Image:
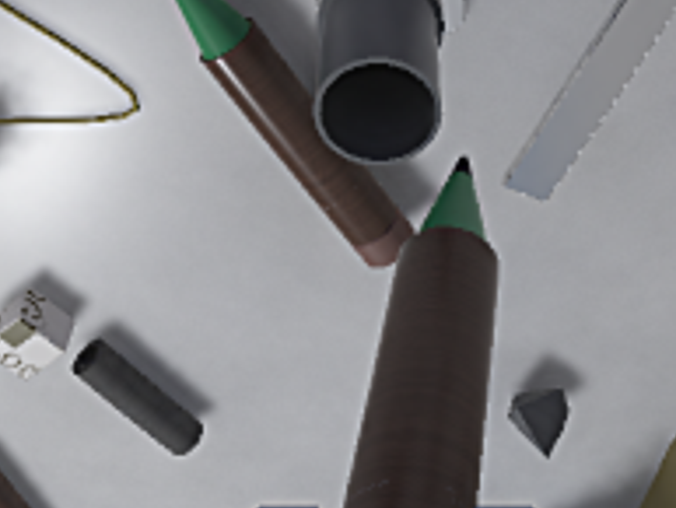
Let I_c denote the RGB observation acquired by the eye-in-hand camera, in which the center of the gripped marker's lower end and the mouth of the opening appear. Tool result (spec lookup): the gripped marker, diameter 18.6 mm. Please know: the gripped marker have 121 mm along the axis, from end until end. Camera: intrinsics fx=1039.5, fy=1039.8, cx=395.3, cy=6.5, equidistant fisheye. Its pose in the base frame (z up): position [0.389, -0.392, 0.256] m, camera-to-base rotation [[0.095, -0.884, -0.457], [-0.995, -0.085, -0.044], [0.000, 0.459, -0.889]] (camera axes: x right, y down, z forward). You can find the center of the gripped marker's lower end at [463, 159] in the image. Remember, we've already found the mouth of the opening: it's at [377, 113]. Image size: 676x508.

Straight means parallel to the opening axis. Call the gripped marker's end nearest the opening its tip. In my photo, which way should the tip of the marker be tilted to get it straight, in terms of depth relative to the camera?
Toward the camera
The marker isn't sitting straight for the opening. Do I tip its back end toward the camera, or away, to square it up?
Away
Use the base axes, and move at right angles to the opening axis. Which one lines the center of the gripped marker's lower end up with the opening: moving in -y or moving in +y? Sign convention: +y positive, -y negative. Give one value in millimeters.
18.4
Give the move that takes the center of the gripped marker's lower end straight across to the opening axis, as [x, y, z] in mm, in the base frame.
[3.7, 18.4, 0.0]
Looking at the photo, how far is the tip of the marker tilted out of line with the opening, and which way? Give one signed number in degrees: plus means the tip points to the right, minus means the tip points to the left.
8°
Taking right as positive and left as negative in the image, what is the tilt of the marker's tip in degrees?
8°
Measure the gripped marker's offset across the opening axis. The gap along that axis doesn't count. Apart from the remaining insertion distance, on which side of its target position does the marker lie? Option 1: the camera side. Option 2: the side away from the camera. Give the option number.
2
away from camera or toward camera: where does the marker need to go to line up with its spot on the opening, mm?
toward camera, 6.2 mm
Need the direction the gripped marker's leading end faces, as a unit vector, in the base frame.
[-0.01, -0.14, -0.99]
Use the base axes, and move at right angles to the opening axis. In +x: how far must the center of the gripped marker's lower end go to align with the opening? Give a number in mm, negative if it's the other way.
3.7
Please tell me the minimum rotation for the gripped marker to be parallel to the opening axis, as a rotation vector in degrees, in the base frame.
[8, -1, 0]
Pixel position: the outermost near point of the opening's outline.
[374, 63]
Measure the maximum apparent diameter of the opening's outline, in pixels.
117 px
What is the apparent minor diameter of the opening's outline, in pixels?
97 px
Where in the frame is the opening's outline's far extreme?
[380, 160]
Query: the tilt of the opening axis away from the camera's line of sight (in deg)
33°
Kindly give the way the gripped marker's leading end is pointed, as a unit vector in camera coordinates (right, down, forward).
[0.14, -0.43, 0.89]
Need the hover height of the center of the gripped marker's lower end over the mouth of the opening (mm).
9.1 mm
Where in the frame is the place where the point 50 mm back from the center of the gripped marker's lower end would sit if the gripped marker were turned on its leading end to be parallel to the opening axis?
[479, 329]
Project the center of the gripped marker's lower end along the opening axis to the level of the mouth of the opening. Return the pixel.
[461, 134]
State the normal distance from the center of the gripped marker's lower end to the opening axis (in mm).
18.7 mm
